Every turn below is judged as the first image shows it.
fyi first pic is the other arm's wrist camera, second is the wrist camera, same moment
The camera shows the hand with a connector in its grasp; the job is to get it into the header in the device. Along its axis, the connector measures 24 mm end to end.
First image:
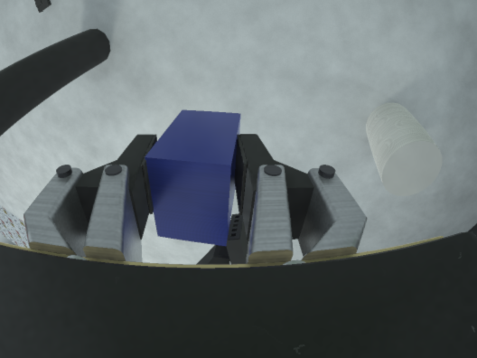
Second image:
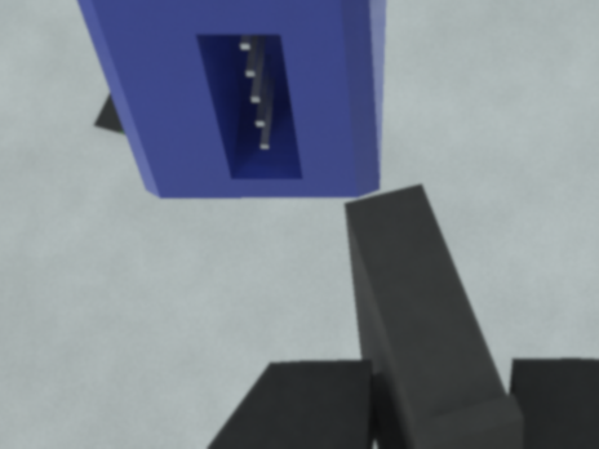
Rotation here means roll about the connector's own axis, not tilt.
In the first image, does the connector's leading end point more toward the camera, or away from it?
Toward
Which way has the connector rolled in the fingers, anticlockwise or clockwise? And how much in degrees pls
Clockwise, 2 degrees
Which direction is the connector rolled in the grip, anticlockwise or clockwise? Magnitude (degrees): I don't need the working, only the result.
Clockwise, 2 degrees
